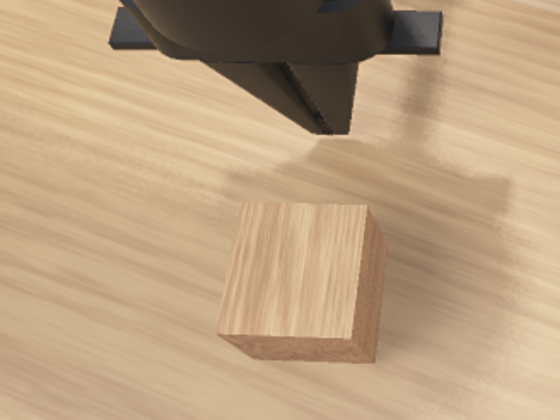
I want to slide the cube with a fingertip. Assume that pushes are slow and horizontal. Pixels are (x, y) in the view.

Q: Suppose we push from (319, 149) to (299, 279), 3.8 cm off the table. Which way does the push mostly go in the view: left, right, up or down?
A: down

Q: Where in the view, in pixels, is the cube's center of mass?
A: (308, 284)

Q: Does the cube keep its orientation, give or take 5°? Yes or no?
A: Yes
